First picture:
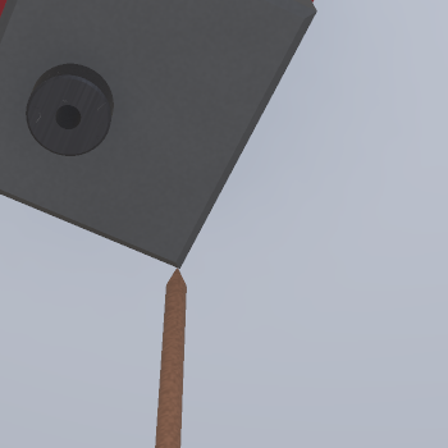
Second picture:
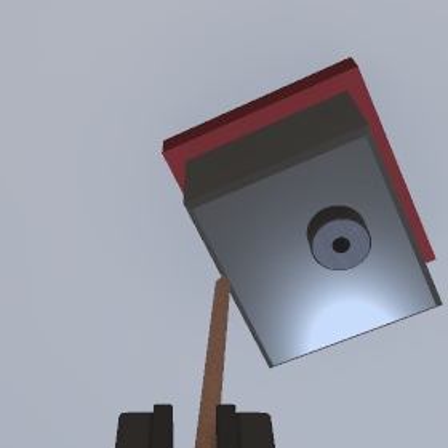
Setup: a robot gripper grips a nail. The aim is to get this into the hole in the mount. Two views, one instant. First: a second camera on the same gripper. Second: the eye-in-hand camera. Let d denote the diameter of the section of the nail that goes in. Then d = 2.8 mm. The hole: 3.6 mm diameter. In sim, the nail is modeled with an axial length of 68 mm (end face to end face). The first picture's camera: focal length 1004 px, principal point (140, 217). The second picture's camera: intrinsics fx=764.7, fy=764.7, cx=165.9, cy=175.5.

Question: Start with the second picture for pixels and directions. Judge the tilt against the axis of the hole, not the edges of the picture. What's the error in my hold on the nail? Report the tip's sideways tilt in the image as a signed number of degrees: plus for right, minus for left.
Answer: 3°
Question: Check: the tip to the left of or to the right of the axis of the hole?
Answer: Left
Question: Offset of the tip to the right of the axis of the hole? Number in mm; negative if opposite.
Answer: -23.3
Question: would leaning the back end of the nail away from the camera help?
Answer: yes
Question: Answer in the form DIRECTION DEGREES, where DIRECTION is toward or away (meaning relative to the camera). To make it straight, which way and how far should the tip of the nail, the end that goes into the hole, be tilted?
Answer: toward 6
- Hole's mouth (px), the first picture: (68, 117)
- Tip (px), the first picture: (177, 269)
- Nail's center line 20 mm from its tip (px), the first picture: (172, 363)
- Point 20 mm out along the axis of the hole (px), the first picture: (52, 171)
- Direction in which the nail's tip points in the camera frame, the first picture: [0.06, -0.53, 0.85]
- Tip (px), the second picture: (223, 275)
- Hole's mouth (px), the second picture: (341, 245)
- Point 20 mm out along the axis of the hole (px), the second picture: (360, 298)
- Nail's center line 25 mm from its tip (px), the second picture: (216, 342)
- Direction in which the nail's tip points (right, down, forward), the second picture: [0.11, -0.29, 0.95]
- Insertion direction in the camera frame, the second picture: [0.04, -0.38, 0.92]
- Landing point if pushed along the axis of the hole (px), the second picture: (222, 246)
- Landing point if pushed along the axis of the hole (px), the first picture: (177, 231)
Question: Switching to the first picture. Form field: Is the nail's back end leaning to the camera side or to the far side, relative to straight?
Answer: The back end leans 7° to the far side.
